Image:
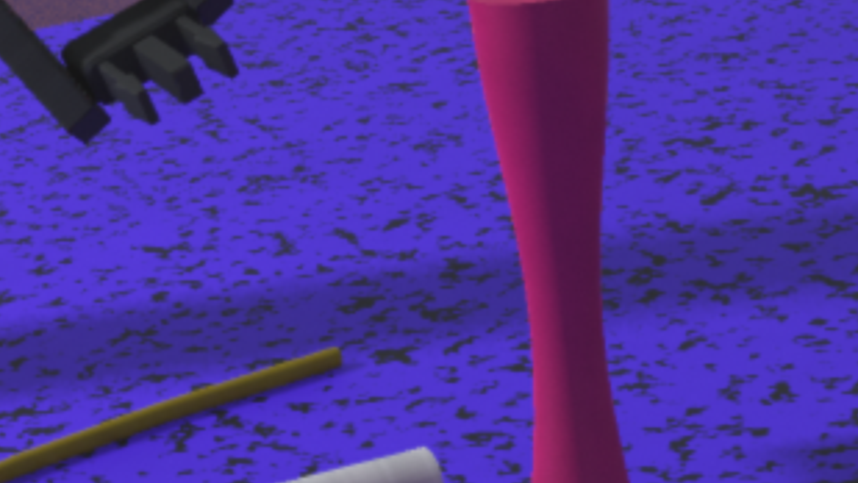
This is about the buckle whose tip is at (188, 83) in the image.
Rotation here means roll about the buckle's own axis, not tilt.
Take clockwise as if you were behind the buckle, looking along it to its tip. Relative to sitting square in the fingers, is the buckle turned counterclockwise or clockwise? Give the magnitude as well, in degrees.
17° counterclockwise
